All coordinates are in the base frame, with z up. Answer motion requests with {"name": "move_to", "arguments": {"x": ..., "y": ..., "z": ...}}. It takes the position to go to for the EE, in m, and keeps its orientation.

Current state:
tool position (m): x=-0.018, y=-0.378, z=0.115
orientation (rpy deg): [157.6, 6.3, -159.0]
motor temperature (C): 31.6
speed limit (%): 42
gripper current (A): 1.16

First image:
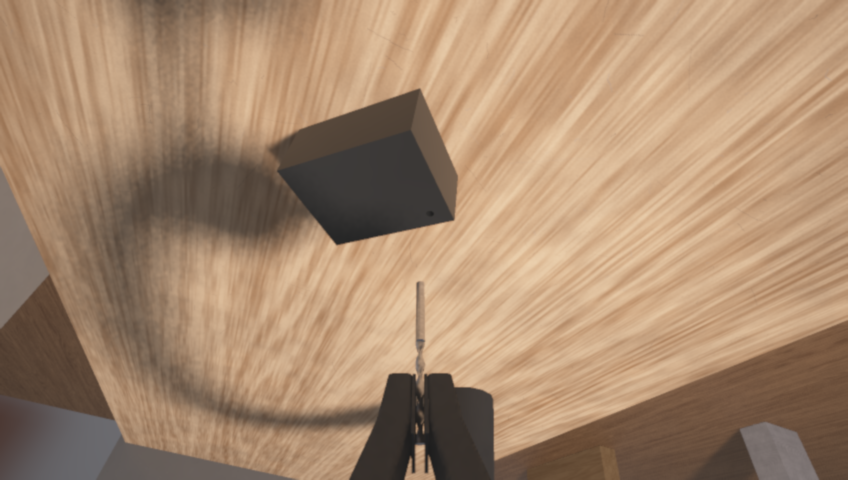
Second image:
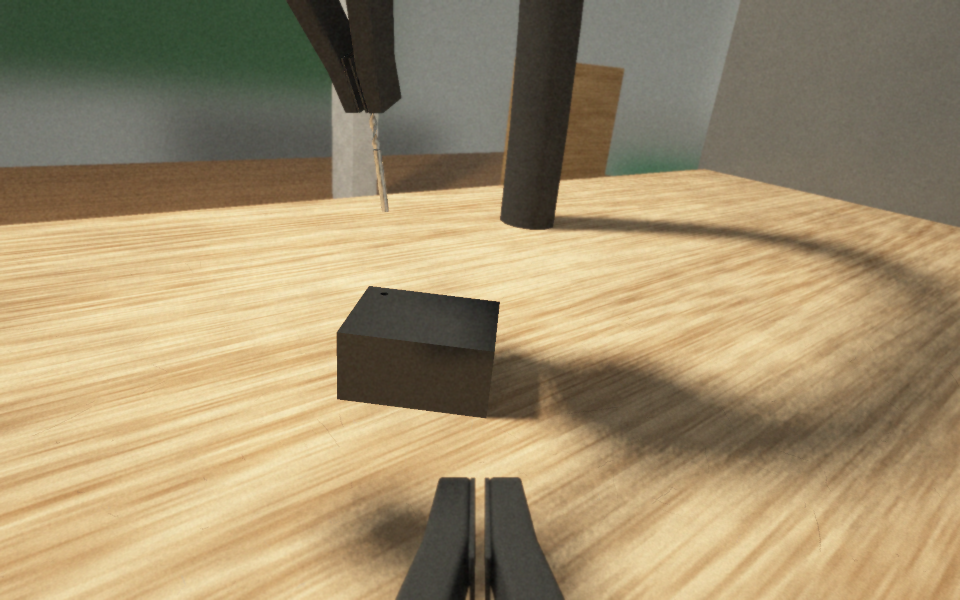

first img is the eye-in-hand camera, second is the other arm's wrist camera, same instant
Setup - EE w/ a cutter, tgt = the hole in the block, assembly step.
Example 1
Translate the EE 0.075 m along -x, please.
{"name": "move_to", "arguments": {"x": -0.093, "y": -0.378, "z": 0.115}}
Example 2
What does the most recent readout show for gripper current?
1.16 A
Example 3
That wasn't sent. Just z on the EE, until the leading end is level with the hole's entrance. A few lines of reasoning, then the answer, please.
Now at x=-0.018, y=-0.378, z=0.115
Move by x=0.000, y=0.000, z=-0.039
x: -0.018 + 0.000 = -0.018
y: -0.378 + 0.000 = -0.378
z: 0.115 - 0.039 = 0.076
Final answer: {"name": "move_to", "arguments": {"x": -0.018, "y": -0.378, "z": 0.076}}
